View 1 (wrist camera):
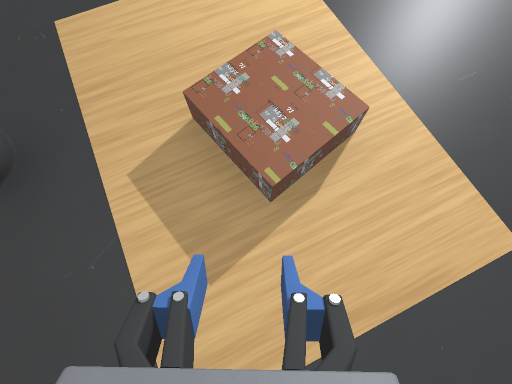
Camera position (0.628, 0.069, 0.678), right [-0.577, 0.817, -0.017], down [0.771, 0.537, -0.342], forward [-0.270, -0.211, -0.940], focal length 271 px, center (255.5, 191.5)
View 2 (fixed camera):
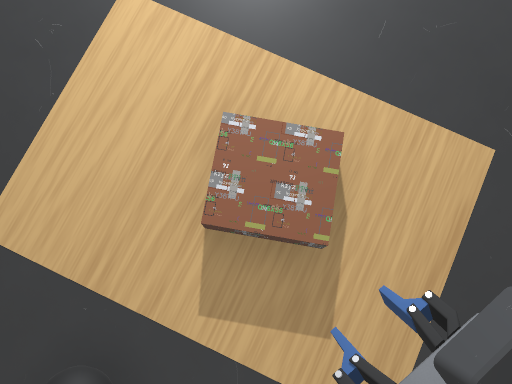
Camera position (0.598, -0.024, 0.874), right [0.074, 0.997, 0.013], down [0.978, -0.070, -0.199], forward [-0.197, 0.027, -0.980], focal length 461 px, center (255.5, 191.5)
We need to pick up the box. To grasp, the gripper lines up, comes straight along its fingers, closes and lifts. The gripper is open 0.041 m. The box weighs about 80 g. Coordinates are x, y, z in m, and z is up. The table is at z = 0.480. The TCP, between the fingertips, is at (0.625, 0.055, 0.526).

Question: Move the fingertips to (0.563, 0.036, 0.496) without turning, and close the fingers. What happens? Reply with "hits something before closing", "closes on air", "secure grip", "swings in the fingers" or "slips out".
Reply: slips out

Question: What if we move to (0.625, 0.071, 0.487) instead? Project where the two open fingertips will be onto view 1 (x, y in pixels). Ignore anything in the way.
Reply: (234, 287) and (296, 288)
